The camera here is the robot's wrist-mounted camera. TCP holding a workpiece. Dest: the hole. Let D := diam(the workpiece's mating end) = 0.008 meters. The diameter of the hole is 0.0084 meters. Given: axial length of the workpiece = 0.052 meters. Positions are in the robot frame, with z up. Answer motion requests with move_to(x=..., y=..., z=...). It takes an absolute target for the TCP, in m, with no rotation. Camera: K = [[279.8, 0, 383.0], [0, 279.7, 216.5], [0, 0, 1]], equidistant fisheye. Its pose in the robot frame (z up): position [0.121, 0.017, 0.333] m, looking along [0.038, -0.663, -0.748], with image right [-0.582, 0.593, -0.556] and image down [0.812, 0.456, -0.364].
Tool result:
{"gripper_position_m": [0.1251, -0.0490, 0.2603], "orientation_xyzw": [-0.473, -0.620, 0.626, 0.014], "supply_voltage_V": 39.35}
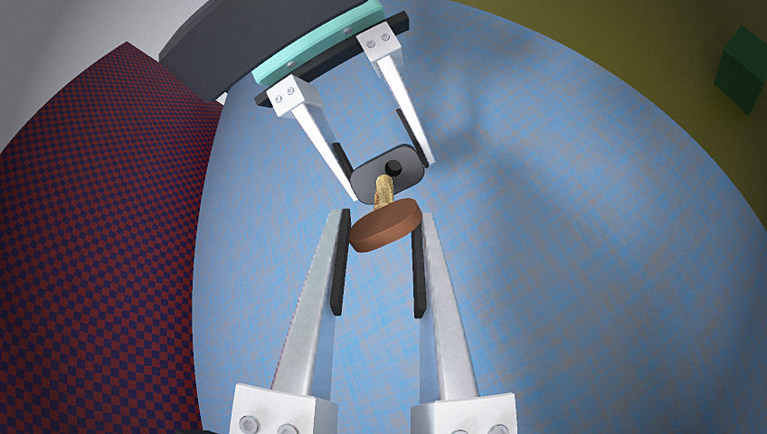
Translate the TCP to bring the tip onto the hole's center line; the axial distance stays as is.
move_to(x=0.1179, y=-0.0479, z=0.2618)

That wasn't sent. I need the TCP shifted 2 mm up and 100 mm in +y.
move_to(x=0.1251, y=0.0510, z=0.2623)
